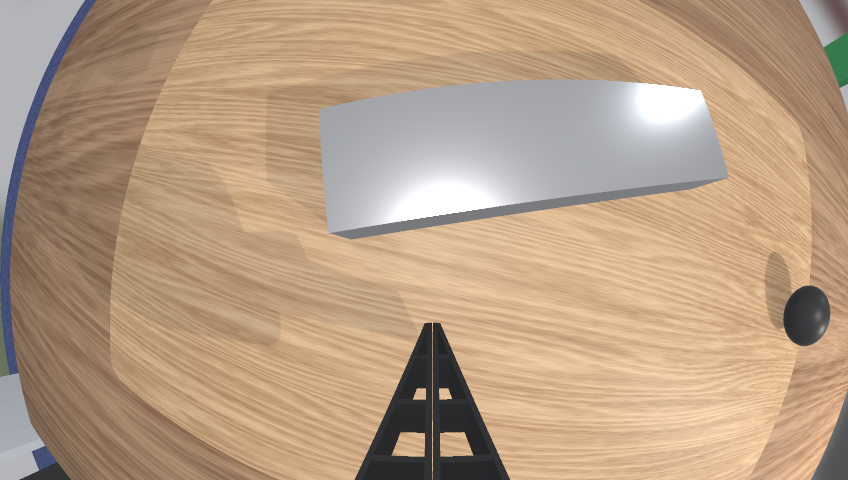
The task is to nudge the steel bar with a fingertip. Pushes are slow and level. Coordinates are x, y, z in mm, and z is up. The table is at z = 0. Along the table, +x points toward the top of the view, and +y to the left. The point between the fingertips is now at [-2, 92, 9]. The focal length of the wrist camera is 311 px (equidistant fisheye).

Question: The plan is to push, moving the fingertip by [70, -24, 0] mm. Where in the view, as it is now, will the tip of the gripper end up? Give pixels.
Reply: [495, 151]

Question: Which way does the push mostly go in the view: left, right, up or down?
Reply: up

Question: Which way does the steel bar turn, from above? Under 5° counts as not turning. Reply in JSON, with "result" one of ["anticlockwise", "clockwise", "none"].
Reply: {"result": "clockwise"}

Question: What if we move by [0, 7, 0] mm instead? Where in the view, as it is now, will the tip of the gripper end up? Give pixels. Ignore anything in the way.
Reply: [413, 338]

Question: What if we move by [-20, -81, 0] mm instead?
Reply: [620, 371]

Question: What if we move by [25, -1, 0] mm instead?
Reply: [434, 269]

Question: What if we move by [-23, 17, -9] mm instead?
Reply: [391, 385]

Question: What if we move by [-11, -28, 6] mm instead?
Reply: [510, 369]
